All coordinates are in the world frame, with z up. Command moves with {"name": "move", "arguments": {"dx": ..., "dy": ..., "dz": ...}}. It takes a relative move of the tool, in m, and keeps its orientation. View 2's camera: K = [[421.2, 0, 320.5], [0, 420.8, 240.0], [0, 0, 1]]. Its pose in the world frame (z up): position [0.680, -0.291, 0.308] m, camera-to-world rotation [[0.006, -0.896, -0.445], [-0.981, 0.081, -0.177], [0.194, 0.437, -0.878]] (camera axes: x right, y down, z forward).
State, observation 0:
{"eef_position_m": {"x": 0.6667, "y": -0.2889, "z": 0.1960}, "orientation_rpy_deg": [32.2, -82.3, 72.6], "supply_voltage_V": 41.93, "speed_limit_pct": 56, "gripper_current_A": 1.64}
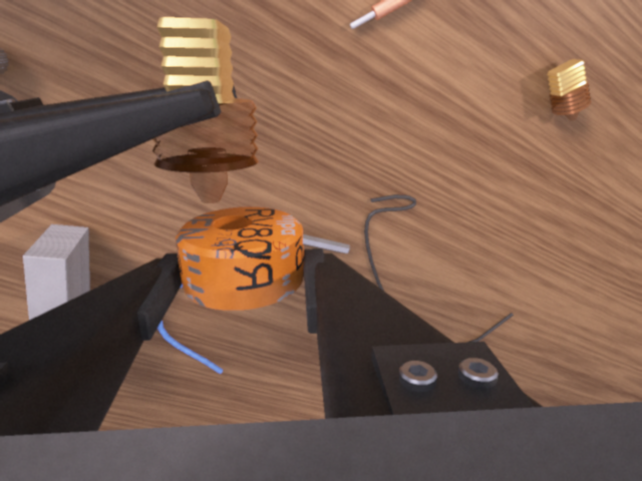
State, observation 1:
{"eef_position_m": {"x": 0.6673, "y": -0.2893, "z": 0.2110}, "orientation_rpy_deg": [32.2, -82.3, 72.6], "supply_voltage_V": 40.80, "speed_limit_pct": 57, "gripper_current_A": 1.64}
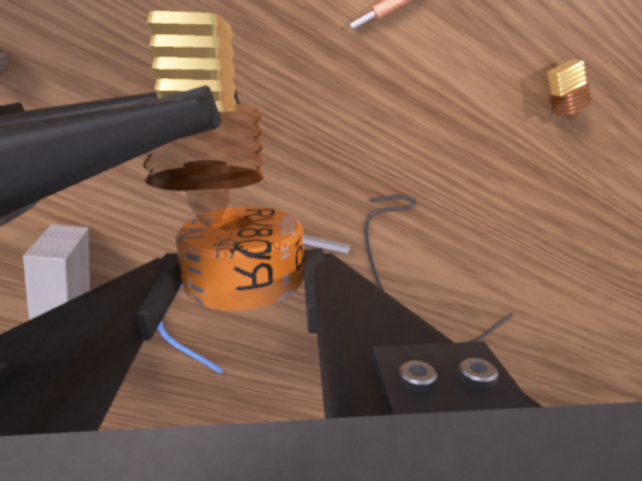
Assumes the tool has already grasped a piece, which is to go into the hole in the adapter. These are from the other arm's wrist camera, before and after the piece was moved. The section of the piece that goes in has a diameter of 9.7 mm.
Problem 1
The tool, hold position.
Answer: {"name": "move", "arguments": {"dx": 0.0000, "dy": 0.0000, "dz": 0.0000}}
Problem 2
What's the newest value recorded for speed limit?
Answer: 57%
